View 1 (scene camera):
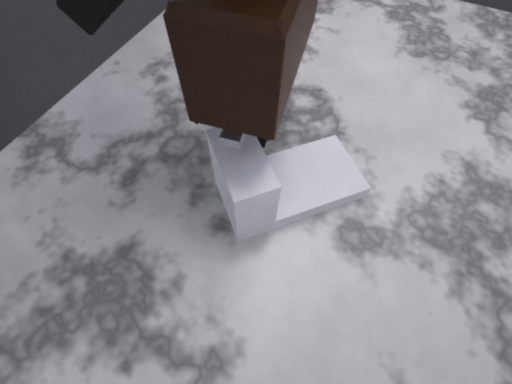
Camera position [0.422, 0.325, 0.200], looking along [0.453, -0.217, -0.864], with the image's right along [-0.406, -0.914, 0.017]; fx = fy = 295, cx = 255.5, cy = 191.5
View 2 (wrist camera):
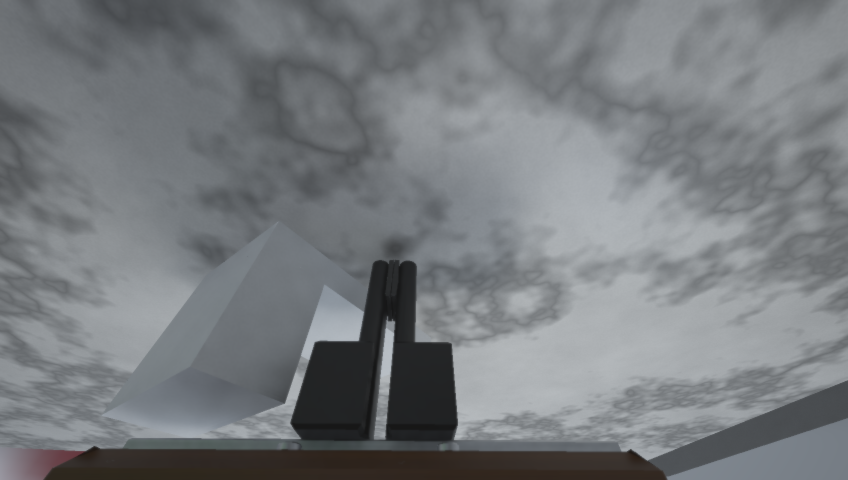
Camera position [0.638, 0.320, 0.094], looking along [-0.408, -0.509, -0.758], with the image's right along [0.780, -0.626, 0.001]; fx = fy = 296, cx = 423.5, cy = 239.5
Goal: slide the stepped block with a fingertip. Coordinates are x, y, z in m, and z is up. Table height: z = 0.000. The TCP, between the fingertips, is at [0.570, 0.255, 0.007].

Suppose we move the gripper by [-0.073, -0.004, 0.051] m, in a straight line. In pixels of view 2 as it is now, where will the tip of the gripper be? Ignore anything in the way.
[259, 449]

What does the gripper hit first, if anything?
The stepped block

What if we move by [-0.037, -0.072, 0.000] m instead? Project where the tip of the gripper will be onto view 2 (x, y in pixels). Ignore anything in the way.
[430, 363]

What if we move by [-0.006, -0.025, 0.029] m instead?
[421, 363]

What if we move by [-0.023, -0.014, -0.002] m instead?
[379, 305]
